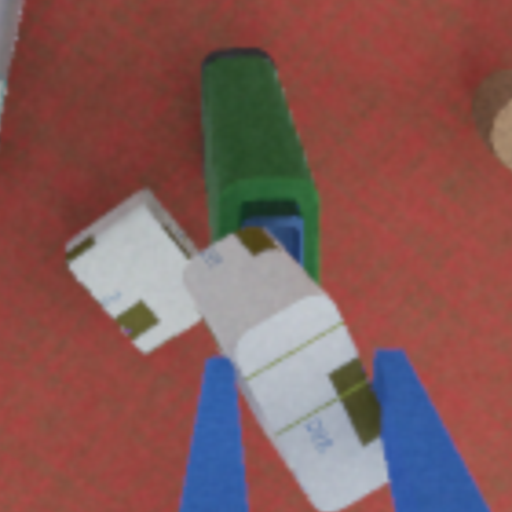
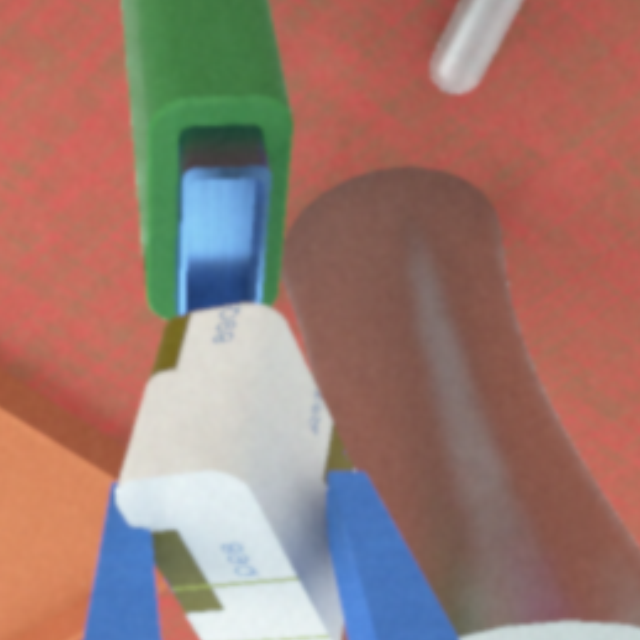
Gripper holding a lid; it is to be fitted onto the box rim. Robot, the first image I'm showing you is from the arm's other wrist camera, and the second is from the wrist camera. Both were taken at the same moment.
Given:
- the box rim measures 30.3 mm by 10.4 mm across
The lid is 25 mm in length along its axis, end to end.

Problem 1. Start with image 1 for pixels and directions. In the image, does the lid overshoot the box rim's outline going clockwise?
No.

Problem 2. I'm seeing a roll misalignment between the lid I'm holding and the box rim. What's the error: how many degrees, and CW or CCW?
24° CCW

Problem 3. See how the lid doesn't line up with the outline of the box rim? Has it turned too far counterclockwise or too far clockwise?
counterclockwise

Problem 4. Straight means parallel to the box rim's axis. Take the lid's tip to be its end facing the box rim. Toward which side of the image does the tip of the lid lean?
Left

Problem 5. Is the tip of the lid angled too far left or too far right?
Too far left

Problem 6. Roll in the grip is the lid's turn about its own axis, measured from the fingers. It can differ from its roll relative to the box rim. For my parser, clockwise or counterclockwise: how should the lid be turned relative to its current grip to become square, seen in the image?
clockwise

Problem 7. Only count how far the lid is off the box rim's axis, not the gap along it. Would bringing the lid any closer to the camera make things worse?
Yes

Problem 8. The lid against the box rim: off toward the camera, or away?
toward the camera

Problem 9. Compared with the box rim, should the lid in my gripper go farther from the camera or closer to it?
It should go farther from the camera.

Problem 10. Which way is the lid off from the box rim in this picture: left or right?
left

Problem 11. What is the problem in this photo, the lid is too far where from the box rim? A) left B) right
A

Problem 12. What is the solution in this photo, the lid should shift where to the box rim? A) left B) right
B
